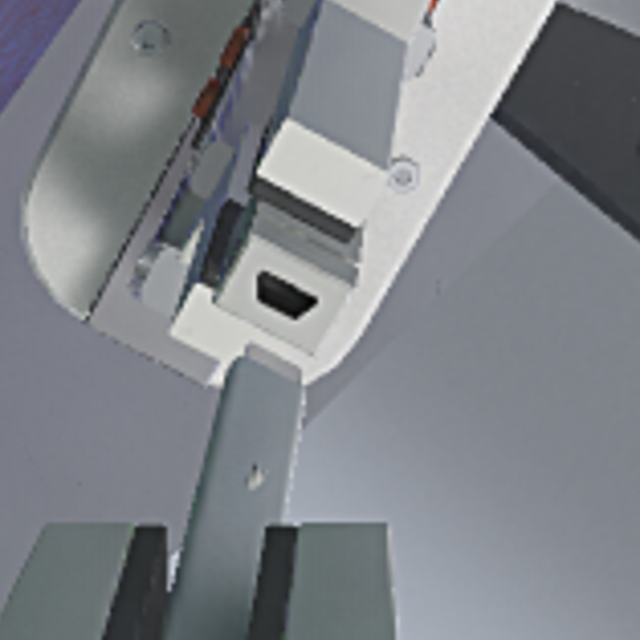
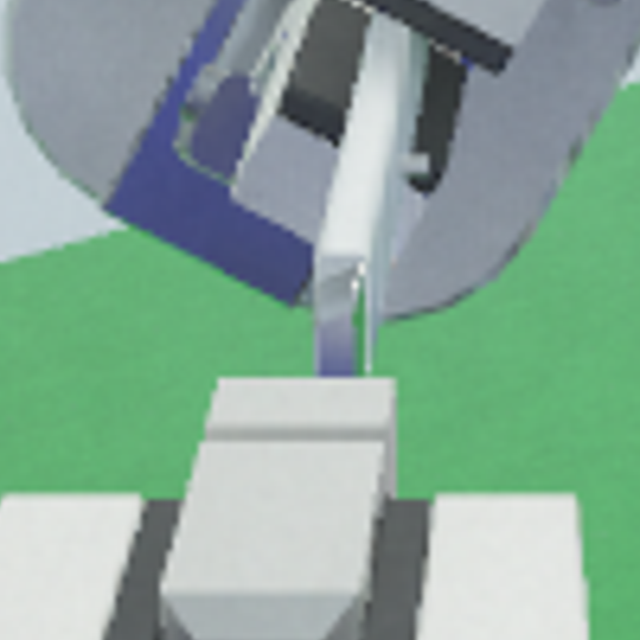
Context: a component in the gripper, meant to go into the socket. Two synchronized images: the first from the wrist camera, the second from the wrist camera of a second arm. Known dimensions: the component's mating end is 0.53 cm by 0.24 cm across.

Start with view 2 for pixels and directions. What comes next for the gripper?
It's lined up and straight, so guide it straight in.
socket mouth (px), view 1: [283, 297]
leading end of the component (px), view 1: [270, 363]
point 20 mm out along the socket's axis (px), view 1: [265, 377]
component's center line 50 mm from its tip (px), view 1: [213, 637]
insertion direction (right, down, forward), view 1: [0.02, -0.42, 0.91]
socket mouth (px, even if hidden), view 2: [311, 486]
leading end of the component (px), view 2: [335, 351]
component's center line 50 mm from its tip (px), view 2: [398, 51]
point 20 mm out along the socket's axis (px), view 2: [344, 325]
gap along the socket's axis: 16 mm
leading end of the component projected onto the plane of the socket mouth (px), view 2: [308, 483]
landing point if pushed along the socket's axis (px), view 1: [283, 299]
